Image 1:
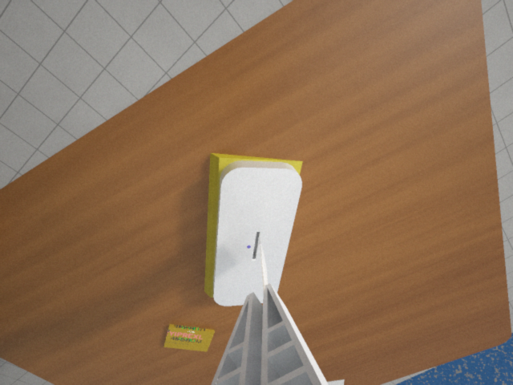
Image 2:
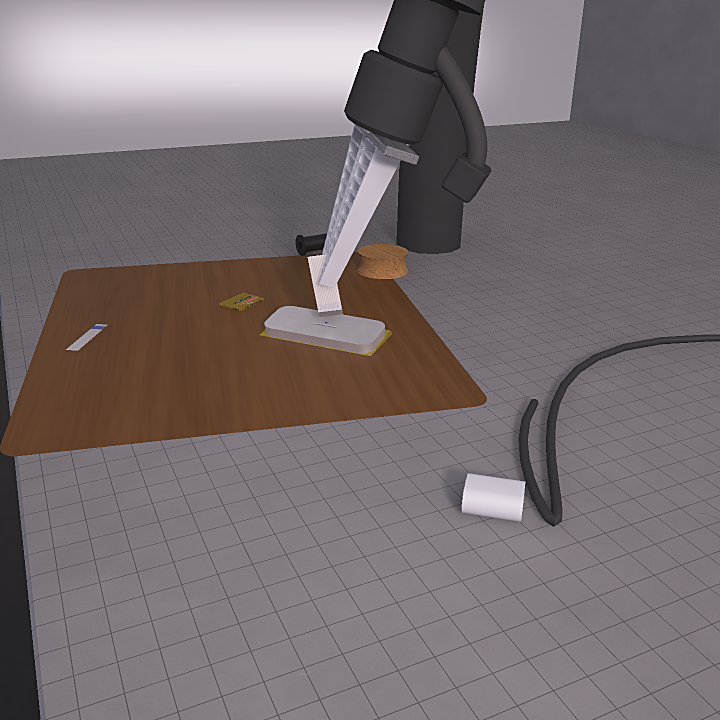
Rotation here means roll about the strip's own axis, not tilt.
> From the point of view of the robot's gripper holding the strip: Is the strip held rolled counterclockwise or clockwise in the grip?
Clockwise
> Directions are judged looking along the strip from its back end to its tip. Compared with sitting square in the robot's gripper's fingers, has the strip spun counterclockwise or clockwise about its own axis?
Clockwise
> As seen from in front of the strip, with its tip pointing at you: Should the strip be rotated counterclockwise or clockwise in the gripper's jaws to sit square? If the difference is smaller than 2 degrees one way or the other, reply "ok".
Clockwise
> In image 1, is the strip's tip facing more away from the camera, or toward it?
Away
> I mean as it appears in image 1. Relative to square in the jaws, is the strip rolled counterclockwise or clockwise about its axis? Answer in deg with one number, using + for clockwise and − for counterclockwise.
+19.5
